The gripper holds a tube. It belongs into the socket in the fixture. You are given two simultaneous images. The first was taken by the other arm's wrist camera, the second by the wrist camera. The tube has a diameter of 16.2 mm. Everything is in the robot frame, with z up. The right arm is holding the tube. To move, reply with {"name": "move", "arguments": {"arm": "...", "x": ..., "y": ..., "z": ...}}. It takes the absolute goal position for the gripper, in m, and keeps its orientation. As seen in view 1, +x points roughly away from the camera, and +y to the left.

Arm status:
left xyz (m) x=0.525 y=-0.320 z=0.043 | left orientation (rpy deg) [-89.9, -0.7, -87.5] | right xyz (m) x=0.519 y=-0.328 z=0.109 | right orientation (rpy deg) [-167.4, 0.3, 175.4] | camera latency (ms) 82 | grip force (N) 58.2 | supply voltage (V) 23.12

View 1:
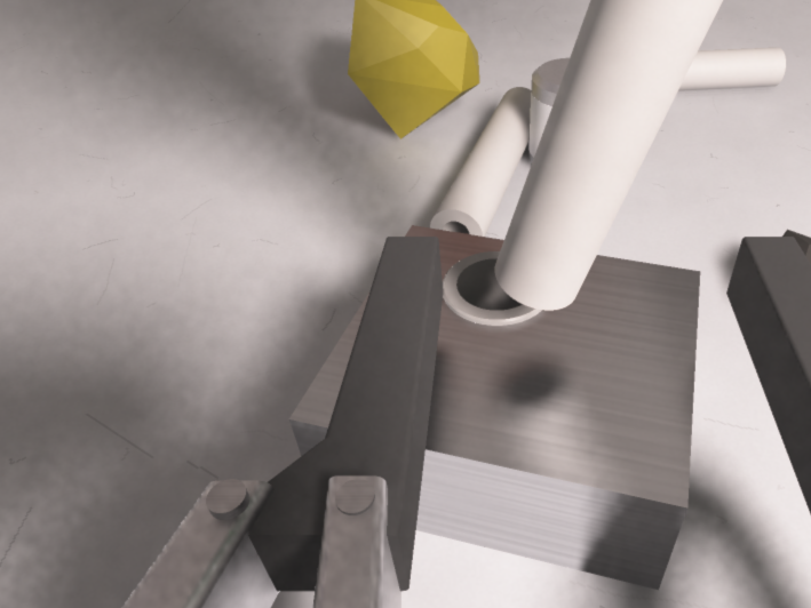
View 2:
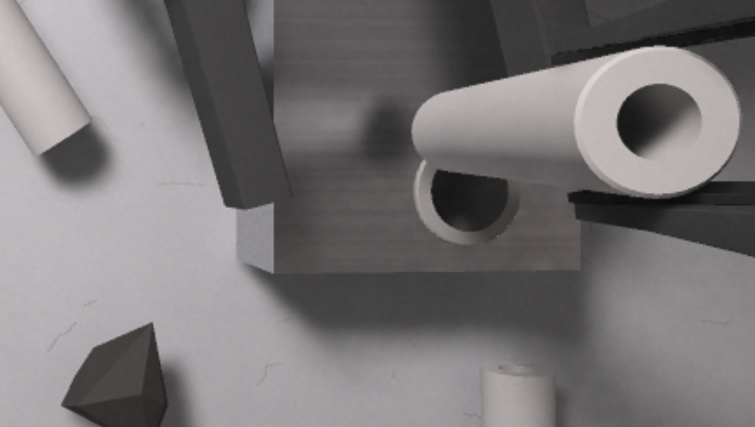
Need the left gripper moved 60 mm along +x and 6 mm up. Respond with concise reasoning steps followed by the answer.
Now at x=0.525 y=-0.320 z=0.043
Move by x=0.060 y=0.000 z=0.006
x: 0.525 + 0.060 = 0.585
y: -0.320 + 0.000 = -0.320
z: 0.043 + 0.006 = 0.049
Final answer: {"name": "move", "arguments": {"arm": "left", "x": 0.585, "y": -0.320, "z": 0.049}}
